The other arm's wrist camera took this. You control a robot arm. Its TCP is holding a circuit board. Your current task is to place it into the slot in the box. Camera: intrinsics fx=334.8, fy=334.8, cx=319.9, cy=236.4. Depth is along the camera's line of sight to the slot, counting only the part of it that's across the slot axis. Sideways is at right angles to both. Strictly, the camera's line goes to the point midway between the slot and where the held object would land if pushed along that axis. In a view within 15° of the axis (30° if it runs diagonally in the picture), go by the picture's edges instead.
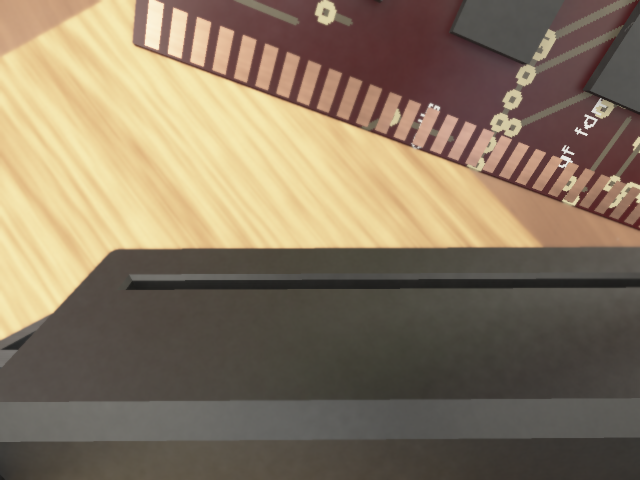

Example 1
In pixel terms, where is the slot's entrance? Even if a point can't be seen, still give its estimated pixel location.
[437, 280]

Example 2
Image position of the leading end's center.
[515, 185]

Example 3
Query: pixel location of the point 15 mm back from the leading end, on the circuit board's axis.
[612, 31]

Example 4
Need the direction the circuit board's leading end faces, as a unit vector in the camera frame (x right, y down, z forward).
[-0.33, 0.85, 0.42]

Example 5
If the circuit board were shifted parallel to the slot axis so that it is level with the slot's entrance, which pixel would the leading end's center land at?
[483, 281]

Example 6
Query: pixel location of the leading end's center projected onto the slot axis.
[460, 184]

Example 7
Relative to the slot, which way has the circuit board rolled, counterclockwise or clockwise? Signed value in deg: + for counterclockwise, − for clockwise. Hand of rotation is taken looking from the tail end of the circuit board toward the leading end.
-1

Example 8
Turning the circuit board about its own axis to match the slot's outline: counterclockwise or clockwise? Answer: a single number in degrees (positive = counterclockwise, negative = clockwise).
1

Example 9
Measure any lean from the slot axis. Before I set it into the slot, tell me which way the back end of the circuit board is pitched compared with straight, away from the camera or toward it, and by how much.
Away from the camera by 14°

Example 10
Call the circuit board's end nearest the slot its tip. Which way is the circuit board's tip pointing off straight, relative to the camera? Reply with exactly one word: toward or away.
toward

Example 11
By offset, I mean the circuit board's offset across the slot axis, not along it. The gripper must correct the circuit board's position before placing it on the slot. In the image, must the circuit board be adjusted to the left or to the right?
To the left

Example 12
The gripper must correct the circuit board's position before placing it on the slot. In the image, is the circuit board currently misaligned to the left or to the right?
To the right

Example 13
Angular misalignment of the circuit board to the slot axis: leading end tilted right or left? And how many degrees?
left, 14 deg

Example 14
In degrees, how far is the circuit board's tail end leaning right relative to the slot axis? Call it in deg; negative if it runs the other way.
14

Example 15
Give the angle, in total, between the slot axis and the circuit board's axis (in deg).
20 deg
